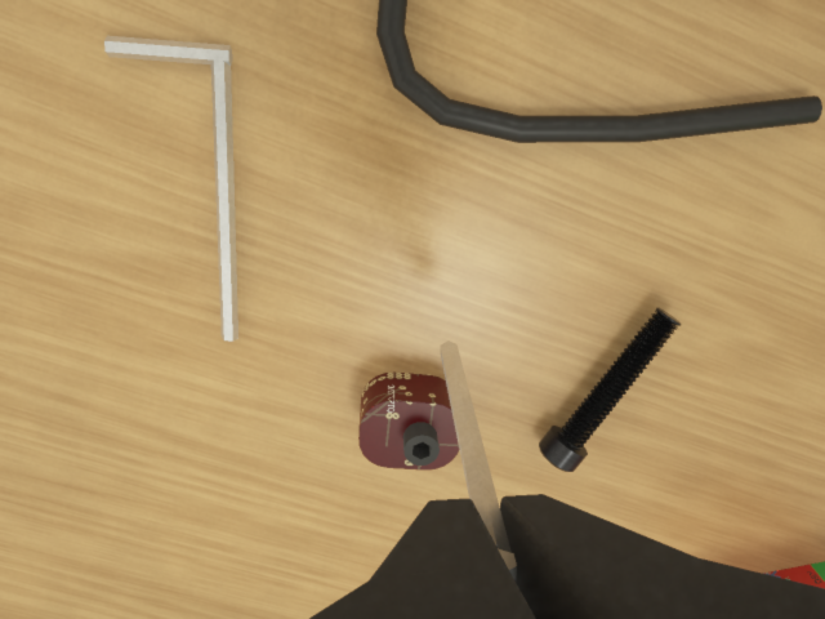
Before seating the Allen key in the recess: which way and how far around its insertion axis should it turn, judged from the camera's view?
clockwise 8.6°

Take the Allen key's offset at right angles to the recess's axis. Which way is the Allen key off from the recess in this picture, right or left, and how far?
Right, 10.0 mm

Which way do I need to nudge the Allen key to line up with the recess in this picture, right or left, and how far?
Left, 10.0 mm

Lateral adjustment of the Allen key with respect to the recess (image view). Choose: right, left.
Left

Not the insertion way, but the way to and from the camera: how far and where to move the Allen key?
29.0 mm farther from the camera
